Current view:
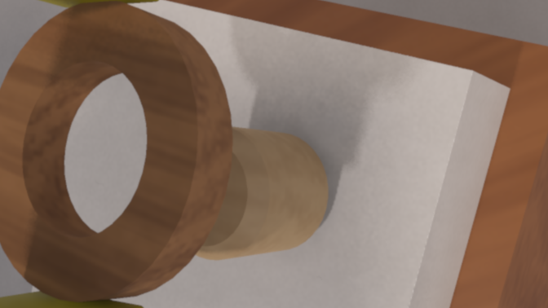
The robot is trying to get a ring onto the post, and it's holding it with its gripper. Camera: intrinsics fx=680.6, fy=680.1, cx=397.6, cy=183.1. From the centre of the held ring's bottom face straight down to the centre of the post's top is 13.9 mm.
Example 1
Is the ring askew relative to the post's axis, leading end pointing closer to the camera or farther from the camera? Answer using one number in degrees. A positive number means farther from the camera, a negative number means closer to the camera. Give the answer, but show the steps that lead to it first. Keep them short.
Leading end at [121, 154]
10 mm back along its center line: [40, 142]
If it were straight, that would be at [42, 150]
The difference has a component of 1.8 px farther from the camera
At about 6.97 px/mm, that's 1.8 / 6.97 = 0.3 mm
Its back end leans asin(0.3 / 10) = 2° that way, so its leading end points closer to the camera
So: -2
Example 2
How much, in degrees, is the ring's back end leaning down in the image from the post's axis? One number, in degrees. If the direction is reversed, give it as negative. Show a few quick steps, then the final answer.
Leading end at [121, 154]
10 mm back along its center line: [40, 142]
If it were straight, that would be at [42, 150]
The difference has a component of 7.7 px up in the image
At about 10.09 px/mm, that's 7.7 / 10.09 = 0.8 mm
Its back end leans asin(0.8 / 10) = 5° that way, so its leading end points down in the image
So: -5
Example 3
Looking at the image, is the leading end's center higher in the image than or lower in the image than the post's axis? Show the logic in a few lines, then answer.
Leading end at [121, 154], post at [203, 192]
Gap along the axis ≈ 13.9 mm
Pushed straight on, it lands at [205, 159]
Its miss has a component of 33.7 px up in the image
Scale that way ≈ 7.63 px/mm
Offset = 33.7 / 7.63 = 4.4 mm
So: Higher
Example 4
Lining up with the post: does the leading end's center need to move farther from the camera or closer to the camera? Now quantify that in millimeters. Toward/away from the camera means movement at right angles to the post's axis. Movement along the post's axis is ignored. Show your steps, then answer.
Leading end at [121, 154], post at [203, 192]
Gap along the axis ≈ 13.9 mm
Pushed straight on, it lands at [205, 159]
Its miss has a component of 1.1 px closer to the camera
Scale that way ≈ 6.03 px/mm
Offset = 1.1 / 6.03 = 0.2 mm
So: Farther, 0.2 mm
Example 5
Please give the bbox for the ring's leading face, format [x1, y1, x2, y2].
[27, 15, 234, 297]
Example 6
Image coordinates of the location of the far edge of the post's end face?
[162, 191]
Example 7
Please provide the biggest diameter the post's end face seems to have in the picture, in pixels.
107 px
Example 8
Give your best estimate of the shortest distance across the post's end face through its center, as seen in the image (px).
84 px
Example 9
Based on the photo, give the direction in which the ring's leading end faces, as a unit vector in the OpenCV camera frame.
[0.44, 0.08, 0.90]
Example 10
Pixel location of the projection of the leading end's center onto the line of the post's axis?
[120, 193]
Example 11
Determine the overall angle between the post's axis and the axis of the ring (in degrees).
5°
